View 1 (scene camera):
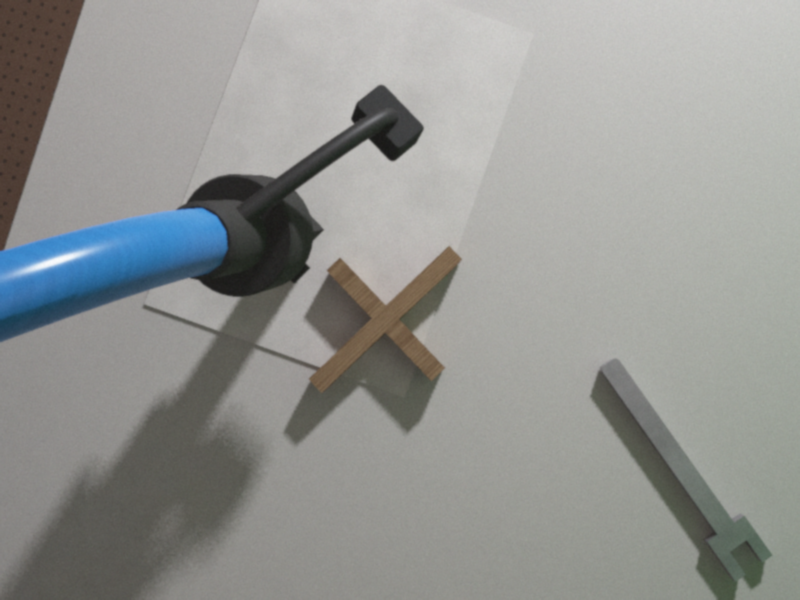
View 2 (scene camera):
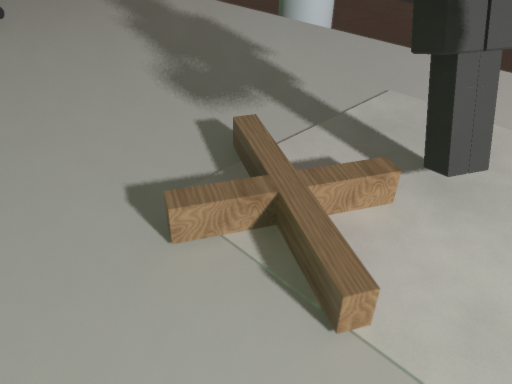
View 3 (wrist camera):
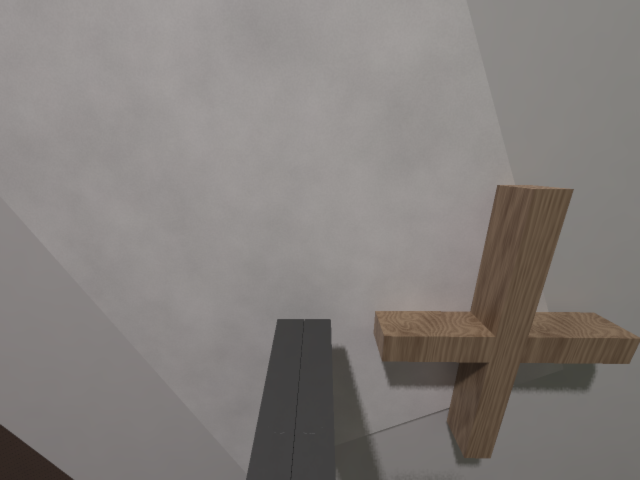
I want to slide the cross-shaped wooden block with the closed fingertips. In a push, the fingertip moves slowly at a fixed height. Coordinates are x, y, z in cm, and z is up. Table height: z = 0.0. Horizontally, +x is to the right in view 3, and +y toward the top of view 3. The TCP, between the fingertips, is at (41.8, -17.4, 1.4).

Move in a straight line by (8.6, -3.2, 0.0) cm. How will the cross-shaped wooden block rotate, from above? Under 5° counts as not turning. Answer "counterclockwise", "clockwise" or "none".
counterclockwise

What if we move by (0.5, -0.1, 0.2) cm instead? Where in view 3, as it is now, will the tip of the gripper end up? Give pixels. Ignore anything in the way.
(314, 334)

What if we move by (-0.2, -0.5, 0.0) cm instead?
(301, 338)

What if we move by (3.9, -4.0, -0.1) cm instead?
(371, 386)

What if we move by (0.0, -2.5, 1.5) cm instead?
(303, 388)

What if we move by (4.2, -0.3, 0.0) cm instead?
(380, 336)
